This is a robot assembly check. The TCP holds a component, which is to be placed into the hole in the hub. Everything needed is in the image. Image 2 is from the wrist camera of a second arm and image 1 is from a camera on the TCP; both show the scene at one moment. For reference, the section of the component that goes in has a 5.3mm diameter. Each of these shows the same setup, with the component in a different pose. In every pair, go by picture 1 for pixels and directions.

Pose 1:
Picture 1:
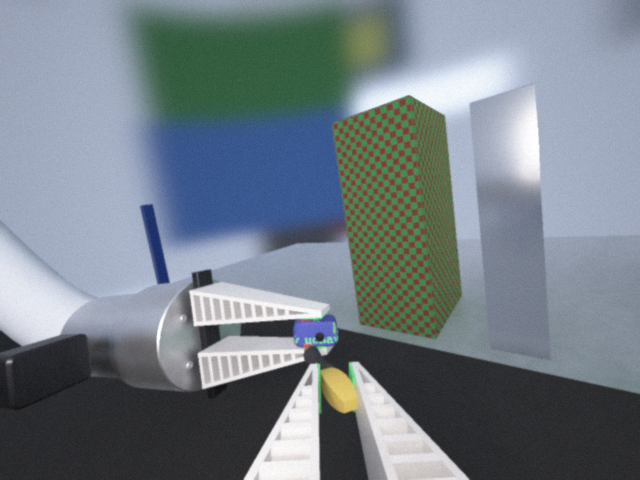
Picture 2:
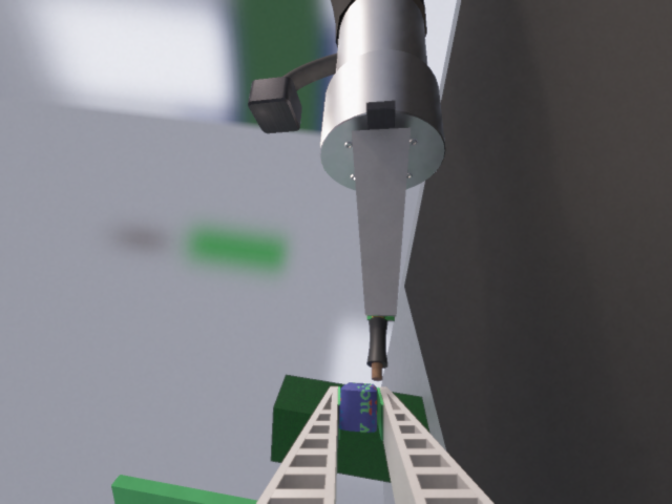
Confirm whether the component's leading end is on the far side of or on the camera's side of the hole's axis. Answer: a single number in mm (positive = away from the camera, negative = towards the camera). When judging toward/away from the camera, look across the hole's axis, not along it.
6.9

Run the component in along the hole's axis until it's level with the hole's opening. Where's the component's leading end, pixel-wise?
(307, 348)

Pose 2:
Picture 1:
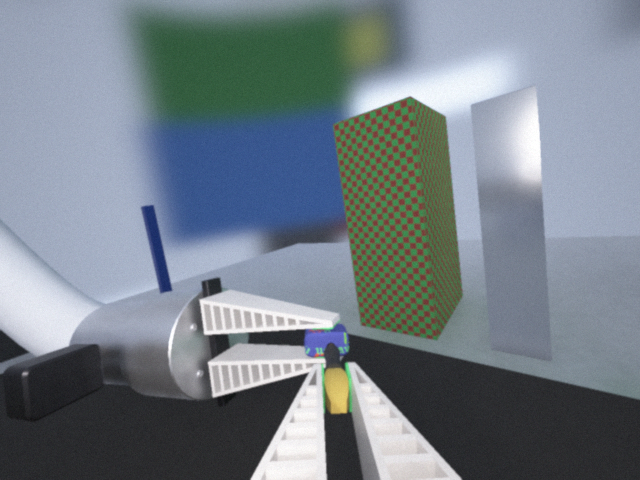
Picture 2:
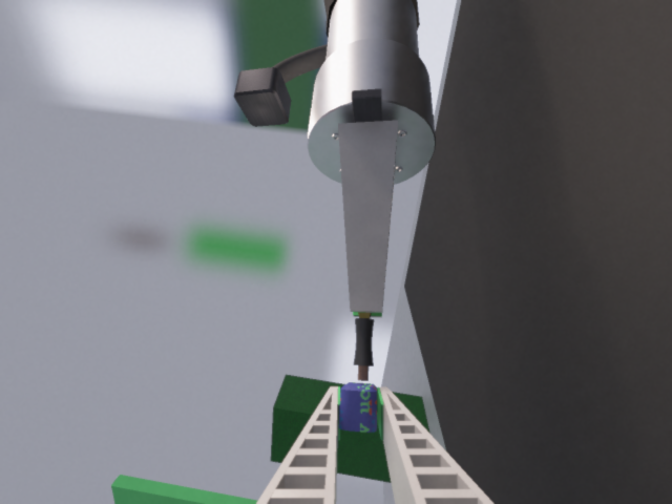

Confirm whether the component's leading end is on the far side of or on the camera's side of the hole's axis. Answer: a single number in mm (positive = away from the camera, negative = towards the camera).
0.0

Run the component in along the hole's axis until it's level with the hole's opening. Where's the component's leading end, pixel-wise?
(331, 347)
